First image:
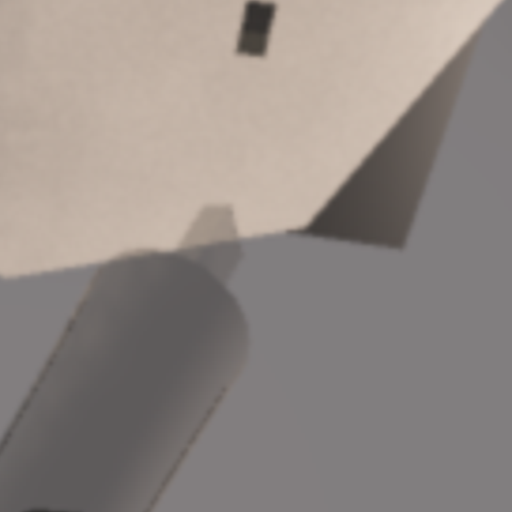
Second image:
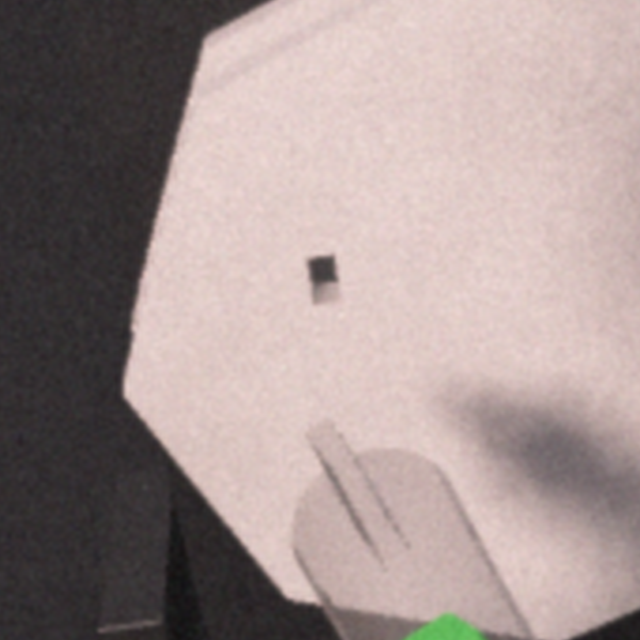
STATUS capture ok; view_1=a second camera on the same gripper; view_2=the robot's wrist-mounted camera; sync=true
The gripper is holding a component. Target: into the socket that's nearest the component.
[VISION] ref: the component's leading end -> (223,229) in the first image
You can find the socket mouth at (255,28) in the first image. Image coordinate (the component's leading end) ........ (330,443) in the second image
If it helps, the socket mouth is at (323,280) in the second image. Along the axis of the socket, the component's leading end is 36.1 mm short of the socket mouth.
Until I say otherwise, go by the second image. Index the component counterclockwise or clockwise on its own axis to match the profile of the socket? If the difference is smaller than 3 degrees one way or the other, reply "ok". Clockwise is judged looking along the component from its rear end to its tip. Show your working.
Across its tip, its midline runs from (319,451) to (342,435)
Matched to the socket, that would run from (317,447) to (344,439)
So it's rolled about 23° counterclockwise
=> clockwise

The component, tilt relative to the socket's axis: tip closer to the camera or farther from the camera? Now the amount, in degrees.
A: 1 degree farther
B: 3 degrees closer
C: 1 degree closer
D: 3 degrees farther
D

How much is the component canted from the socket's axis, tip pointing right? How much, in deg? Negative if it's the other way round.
-14
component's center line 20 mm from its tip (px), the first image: (149,354)
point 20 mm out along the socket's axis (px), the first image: (240,128)
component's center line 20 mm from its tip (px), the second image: (390,551)
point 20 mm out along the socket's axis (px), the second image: (328,368)
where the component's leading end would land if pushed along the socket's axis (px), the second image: (322,271)
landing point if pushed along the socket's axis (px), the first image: (254,38)
